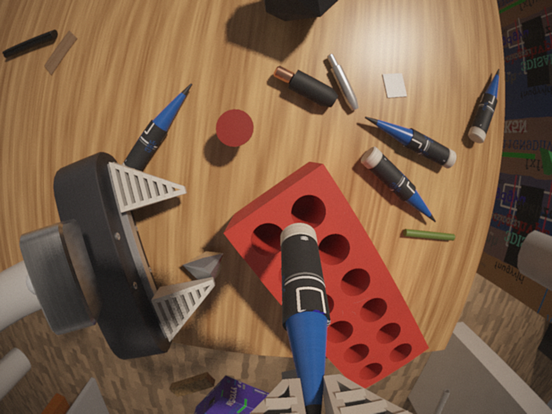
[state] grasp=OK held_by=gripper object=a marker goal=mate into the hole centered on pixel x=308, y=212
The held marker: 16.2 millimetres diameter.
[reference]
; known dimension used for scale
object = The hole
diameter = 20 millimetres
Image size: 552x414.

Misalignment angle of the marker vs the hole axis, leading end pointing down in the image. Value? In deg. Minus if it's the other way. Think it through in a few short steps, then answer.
Leading end at (298, 236)
50 mm back along its center line: (307, 331)
If it were straight, that would be at (317, 287)
The difference has a component of 50.1 px down in the image
At about 2.71 px/mm, that's 50.1 / 2.71 = 18.5 mm
Its back end leans asin(18.5 / 50) = 22° that way, so its leading end points up in the image
So: -22
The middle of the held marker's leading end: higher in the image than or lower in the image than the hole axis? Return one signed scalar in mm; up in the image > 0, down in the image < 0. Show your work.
Leading end at (298, 236), hole at (308, 212)
Gap along the axis ≈ 29.4 mm
Pushed straight in, it lands at (292, 220)
Its miss has a component of 8.3 px down in the image
Scale that way ≈ 1.74 px/mm
Offset = 8.3 / 1.74 = 4.8 mm
So: -4.8
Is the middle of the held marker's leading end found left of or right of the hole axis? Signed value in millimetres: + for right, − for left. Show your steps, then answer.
Leading end at (298, 236), hole at (308, 212)
Gap along the axis ≈ 29.4 mm
Pushed straight in, it lands at (292, 220)
Its miss has a component of 16.1 px left
Scale that way ≈ 1.77 px/mm
Offset = 16.1 / 1.77 = 9.1 mm
So: -9.1
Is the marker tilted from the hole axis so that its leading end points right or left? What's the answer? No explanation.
right
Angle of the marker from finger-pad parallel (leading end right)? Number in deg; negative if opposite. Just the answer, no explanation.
2
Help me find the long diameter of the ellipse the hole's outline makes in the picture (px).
36
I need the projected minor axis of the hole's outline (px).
34
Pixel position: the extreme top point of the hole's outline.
(309, 194)
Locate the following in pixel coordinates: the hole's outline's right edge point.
(326, 212)
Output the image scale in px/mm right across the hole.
1.8
